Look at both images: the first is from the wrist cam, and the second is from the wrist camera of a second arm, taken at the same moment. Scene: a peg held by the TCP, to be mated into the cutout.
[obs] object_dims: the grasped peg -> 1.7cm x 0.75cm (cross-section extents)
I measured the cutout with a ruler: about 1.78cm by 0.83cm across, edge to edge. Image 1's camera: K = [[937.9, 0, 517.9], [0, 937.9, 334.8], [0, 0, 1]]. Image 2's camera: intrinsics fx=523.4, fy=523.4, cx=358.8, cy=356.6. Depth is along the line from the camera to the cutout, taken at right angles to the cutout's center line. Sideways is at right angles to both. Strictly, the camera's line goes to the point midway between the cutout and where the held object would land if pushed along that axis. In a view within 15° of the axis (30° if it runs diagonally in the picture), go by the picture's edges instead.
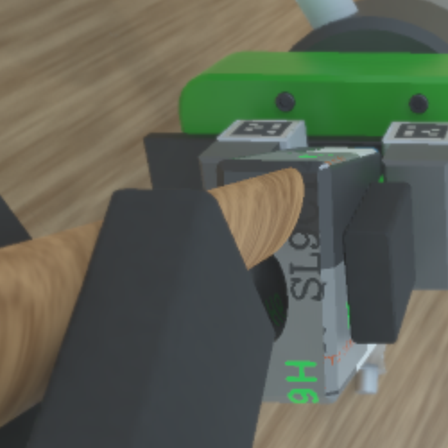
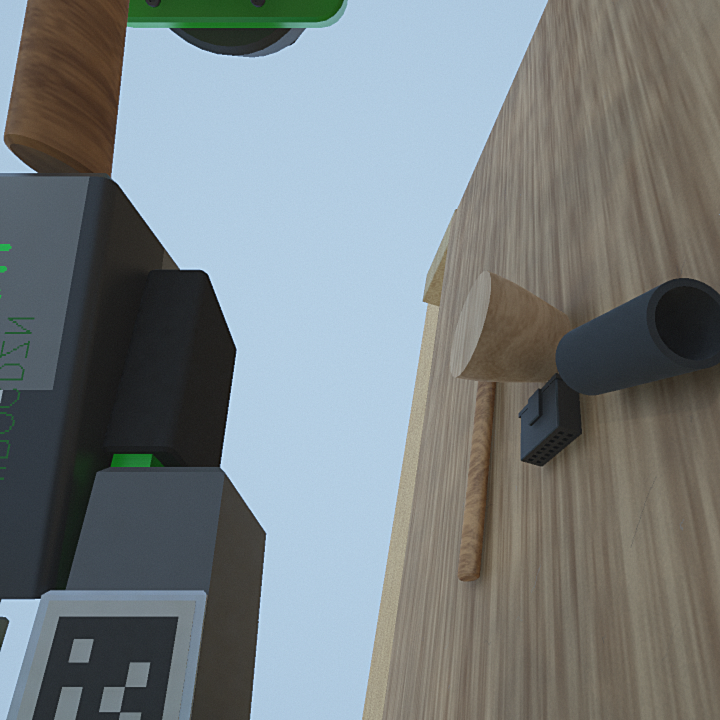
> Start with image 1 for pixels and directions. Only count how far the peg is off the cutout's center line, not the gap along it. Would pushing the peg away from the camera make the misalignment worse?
No
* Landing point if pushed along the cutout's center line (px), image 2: [54, 200]
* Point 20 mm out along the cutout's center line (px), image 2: [142, 159]
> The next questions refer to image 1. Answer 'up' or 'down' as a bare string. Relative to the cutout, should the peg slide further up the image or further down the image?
down
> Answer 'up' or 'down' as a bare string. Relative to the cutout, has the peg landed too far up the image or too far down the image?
up
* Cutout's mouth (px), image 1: [265, 297]
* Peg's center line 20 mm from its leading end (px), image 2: [74, 69]
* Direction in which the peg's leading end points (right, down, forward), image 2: [0.05, 0.96, -0.28]
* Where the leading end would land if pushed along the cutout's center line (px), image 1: [285, 209]
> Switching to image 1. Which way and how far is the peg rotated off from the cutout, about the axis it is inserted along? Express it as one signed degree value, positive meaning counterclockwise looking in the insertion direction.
-25°
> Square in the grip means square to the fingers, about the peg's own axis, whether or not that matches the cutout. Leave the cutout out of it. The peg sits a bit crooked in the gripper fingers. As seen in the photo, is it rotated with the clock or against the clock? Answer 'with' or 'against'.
with
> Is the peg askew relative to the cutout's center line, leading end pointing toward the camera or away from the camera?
Away
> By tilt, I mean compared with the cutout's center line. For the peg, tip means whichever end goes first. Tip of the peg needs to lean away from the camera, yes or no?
No
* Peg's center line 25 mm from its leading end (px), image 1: [239, 230]
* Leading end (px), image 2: [60, 173]
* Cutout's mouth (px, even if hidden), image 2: [129, 252]
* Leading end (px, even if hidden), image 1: [277, 212]
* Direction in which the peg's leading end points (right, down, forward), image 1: [-0.02, -0.24, 0.97]
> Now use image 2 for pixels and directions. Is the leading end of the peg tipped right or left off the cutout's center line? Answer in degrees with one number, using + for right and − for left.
2
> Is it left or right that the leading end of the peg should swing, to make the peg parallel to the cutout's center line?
Left
